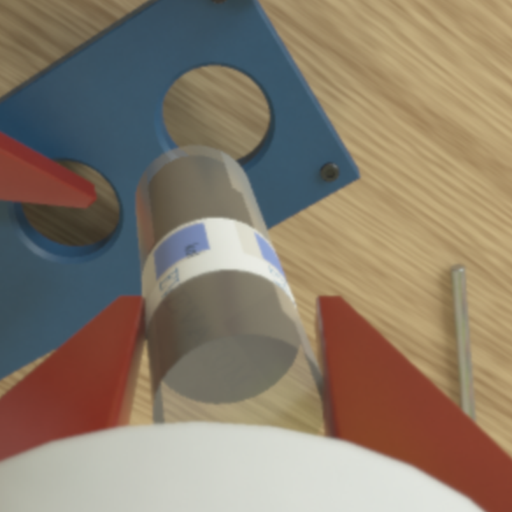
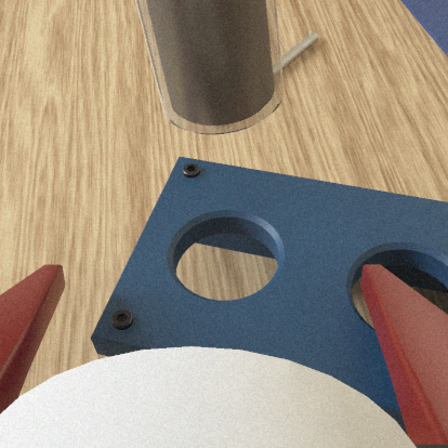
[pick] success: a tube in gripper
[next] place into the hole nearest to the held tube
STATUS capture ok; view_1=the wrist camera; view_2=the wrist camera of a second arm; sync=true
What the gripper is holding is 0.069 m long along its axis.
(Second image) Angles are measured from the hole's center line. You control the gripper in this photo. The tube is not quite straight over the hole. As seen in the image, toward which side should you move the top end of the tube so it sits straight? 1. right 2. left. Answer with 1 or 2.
1

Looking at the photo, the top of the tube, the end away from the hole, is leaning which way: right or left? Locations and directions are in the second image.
left

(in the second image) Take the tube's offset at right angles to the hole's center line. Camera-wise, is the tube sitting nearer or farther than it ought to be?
nearer

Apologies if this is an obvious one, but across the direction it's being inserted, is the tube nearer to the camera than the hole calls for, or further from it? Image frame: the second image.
nearer

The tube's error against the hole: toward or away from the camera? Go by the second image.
Toward

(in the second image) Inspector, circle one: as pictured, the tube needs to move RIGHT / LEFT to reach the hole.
Left

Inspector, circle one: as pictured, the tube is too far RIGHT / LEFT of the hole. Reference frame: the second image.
Right

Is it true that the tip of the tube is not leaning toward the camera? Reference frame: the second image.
No

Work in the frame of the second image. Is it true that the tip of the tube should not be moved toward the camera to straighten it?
Yes
